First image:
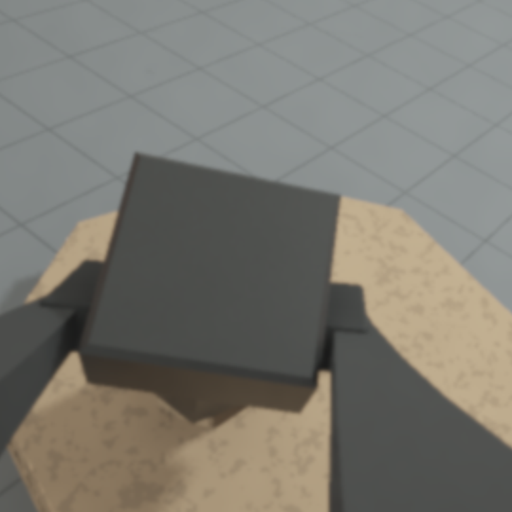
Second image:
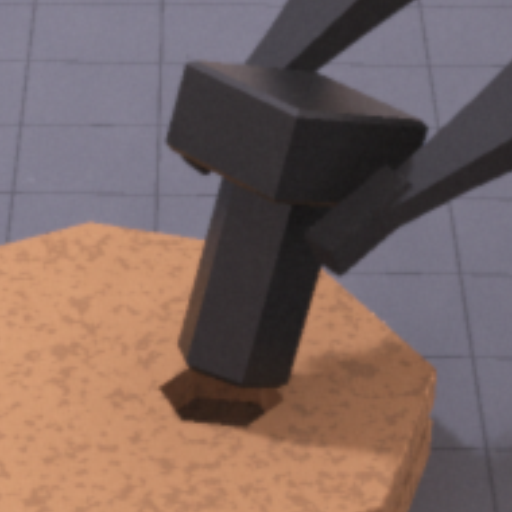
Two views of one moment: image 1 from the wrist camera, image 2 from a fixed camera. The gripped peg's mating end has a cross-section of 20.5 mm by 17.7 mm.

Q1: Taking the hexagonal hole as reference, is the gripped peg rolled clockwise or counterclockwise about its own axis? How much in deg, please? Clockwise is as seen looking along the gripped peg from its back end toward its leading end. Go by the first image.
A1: clockwise, 16 degrees
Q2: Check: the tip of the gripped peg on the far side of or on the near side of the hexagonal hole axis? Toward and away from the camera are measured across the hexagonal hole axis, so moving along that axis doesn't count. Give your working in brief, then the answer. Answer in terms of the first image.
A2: The first image: leading end at [203, 370], hexagonal hole at [207, 381]
The second image: leading end at [230, 370], hexagonal hole at [221, 393]
Let g be the gap along the axis, d the offset away from the first image's camera, and s the offset to the right in the first image
s ≈ -1.0 mm
In the first image it looks 2.0 mm out along the axis: 0.59 g + 0.8 d = 2.0
In the second image it looks 4.0 mm out along the axis: 0.83 g - 0.4 d + 0.39 s = 4.0
Solving: g = 4.8 mm, d = -1.0 mm
So: near side
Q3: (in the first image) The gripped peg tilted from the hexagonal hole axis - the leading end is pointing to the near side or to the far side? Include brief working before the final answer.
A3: Leading end at [203, 370]
30 mm back along its center line: [213, 313]
If it were straight, that would be at [208, 254]
The difference has a component of 49.9 px to the near side
At about 4.68 px/mm, that's 49.9 / 4.68 = 10.7 mm
Its back end leans asin(10.7 / 30) = 21° that way, so its leading end points to the far side
So: far side
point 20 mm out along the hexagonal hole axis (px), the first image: [211, 312]
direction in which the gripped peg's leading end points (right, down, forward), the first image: [-0.28, 0.43, 0.86]
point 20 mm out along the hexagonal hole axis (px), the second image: [225, 292]
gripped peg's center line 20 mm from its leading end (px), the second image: [261, 257]
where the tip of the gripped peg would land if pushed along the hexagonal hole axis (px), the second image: [229, 393]
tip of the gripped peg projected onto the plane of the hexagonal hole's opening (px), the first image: [202, 386]
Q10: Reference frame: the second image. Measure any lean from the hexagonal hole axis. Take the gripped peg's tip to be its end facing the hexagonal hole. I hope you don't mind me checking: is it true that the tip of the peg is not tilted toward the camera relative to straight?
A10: No
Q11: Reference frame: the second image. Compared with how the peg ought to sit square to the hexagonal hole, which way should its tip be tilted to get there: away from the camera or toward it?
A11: Away from the camera
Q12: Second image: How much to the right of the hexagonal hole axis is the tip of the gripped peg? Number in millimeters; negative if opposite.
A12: 1.4
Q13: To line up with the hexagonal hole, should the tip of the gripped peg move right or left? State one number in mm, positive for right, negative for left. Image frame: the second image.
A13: -1.4
